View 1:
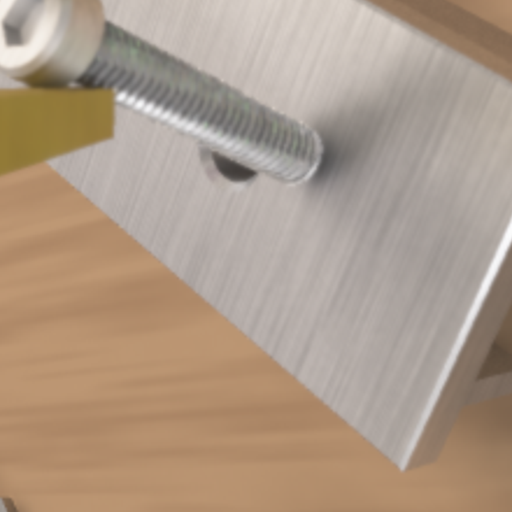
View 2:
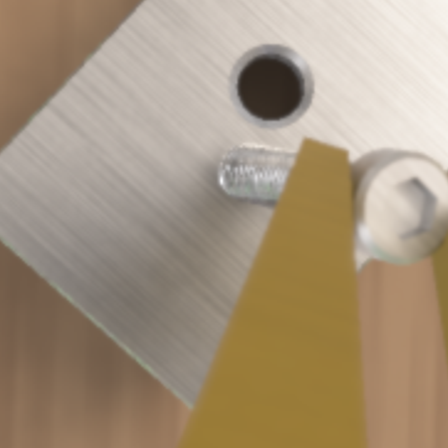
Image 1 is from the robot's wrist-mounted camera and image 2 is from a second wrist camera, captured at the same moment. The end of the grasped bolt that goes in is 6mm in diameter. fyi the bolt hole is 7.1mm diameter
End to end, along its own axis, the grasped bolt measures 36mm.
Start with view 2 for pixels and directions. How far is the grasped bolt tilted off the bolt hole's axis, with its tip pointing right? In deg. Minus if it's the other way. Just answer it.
-19
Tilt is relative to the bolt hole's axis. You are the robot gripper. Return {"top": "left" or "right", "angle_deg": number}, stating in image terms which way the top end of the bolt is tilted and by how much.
{"top": "right", "angle_deg": 19}
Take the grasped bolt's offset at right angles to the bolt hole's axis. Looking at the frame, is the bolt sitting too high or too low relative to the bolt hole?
Too low
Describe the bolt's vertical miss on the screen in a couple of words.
Too far down
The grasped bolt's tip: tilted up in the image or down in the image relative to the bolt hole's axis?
up
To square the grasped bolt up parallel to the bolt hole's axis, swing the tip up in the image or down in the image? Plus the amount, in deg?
7° down
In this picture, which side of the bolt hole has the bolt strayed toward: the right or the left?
It has strayed toward the left.
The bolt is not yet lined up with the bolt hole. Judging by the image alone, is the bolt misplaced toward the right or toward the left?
Toward the left
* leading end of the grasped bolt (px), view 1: (297, 155)
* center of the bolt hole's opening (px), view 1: (230, 147)
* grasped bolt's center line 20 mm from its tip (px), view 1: (158, 86)
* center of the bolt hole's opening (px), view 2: (271, 86)
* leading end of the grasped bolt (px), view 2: (244, 171)
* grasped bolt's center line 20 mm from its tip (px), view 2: (326, 190)
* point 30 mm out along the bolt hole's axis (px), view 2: (296, 52)
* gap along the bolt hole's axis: 1.1 mm
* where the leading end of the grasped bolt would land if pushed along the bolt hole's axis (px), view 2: (244, 172)
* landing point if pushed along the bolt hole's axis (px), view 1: (304, 155)
